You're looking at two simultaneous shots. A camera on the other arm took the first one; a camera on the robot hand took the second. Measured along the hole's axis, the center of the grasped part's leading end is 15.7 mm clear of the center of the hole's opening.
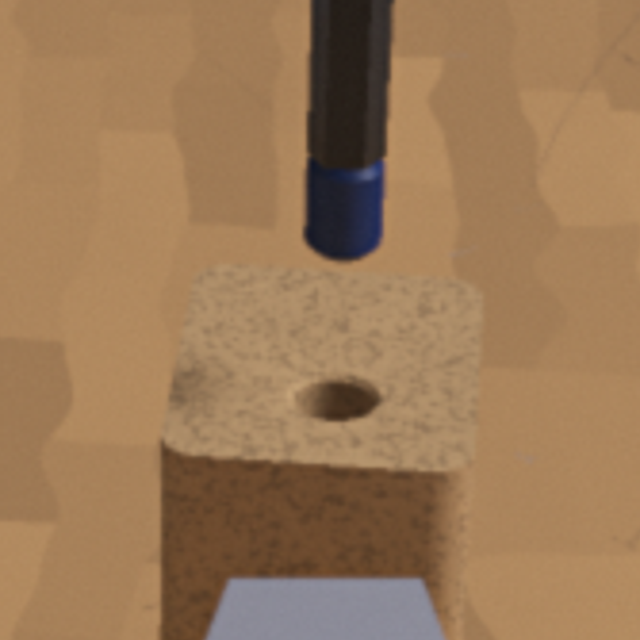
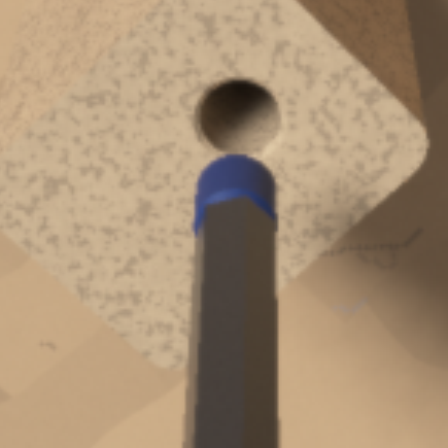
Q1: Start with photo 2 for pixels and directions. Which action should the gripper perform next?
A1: It's lined up and straight, so guide it straight in.
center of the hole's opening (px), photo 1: [334, 396]
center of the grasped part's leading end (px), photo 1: [342, 248]
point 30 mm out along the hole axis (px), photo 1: [346, 106]
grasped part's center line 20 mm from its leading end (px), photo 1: [350, 46]
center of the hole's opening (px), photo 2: [240, 120]
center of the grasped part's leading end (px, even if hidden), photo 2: [236, 187]
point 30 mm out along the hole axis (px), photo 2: [237, 256]
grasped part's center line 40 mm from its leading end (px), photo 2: [231, 405]
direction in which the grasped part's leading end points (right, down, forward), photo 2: [0.02, -0.48, 0.88]
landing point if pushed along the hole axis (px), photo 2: [237, 120]
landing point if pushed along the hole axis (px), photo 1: [336, 396]
